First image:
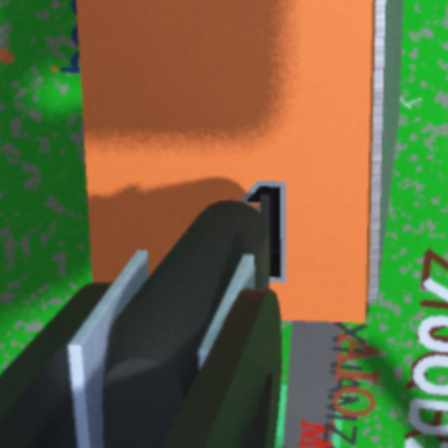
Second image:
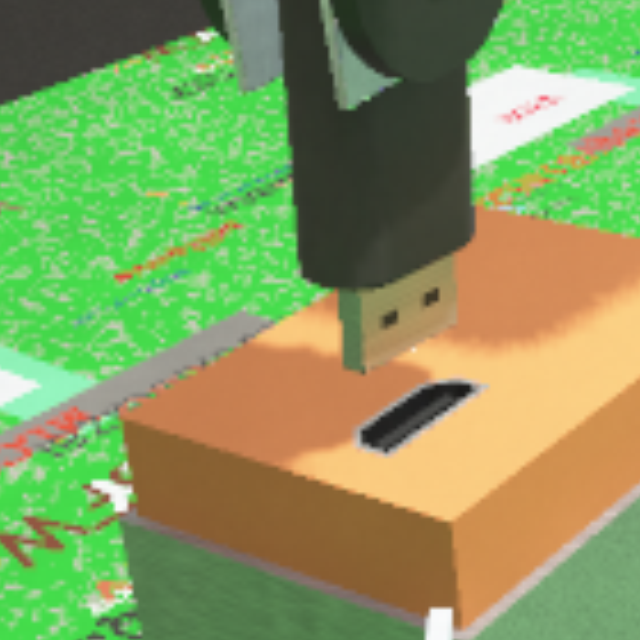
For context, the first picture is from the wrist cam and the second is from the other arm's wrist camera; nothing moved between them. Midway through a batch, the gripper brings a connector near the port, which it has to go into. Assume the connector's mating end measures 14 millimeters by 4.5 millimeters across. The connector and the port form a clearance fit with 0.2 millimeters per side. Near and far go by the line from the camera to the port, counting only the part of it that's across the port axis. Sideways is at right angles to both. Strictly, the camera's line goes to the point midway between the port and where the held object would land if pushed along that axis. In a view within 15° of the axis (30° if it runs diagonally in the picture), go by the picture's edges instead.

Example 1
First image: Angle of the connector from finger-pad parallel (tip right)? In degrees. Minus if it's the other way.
-1
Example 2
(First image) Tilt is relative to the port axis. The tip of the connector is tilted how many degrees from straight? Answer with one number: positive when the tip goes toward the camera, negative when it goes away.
-4°
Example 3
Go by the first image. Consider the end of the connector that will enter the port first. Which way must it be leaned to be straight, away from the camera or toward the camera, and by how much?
Toward the camera, 4°
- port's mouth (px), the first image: (264, 232)
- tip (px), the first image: (244, 249)
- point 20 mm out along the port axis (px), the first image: (236, 290)
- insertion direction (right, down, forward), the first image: [0.01, -0.25, 0.97]
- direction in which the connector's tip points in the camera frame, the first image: [0.00, -0.18, 0.98]
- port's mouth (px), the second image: (414, 413)
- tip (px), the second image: (394, 345)
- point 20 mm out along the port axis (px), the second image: (392, 221)
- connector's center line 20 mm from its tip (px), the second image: (382, 144)
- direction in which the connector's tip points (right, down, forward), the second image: [0.04, 0.93, 0.38]
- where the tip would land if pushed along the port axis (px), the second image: (402, 409)
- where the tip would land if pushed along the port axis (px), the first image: (253, 231)
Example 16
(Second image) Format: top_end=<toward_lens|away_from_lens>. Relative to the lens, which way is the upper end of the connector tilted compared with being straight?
top_end=away_from_lens
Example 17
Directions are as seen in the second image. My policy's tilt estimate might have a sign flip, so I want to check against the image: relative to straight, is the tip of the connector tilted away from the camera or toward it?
The tip is tilted toward the camera.
